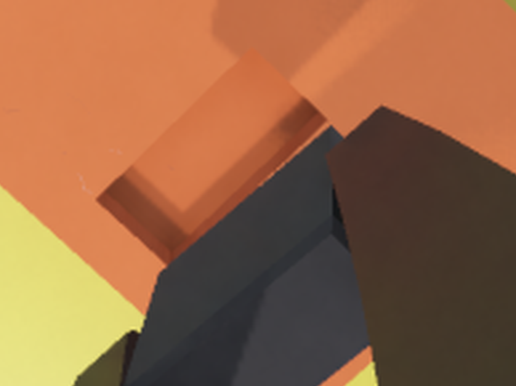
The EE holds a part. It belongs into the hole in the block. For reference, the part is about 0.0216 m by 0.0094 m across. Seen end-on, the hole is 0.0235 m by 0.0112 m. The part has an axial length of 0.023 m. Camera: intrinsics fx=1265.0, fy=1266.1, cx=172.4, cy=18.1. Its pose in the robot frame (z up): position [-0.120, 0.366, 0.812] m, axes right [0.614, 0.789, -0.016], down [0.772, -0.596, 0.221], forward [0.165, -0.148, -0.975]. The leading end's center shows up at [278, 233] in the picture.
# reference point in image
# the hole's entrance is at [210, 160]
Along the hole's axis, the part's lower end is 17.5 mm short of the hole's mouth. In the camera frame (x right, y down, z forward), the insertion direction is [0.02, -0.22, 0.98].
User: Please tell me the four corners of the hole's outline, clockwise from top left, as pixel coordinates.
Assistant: [95, 199], [251, 46], [328, 120], [171, 269]
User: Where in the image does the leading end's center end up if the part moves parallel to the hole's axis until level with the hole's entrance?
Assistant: [267, 168]
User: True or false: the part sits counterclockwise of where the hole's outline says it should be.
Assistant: False.
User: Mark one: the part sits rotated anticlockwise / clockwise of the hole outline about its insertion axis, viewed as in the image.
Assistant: clockwise
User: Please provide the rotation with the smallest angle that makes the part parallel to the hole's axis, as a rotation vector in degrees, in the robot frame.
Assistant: [-5, 3, 0]
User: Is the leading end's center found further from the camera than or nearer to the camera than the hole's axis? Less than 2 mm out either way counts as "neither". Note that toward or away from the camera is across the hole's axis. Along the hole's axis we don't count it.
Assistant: neither
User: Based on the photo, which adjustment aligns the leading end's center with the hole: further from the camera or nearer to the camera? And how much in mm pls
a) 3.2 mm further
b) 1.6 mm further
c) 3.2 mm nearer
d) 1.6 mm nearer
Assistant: d
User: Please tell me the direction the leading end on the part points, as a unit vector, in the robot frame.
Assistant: [0.06, 0.08, -0.99]
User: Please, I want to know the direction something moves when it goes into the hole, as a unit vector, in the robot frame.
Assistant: [0.00, 0.00, -1.00]
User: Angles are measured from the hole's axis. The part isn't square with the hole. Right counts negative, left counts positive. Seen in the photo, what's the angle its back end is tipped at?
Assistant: 5.9°
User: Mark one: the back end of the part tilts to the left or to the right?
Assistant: left
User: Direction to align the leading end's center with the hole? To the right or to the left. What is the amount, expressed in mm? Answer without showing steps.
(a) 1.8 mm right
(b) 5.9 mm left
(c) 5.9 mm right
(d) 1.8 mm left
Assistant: b
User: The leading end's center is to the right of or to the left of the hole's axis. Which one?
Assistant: Right
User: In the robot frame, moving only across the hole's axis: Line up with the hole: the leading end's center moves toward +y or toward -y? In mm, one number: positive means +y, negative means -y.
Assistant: -4.2
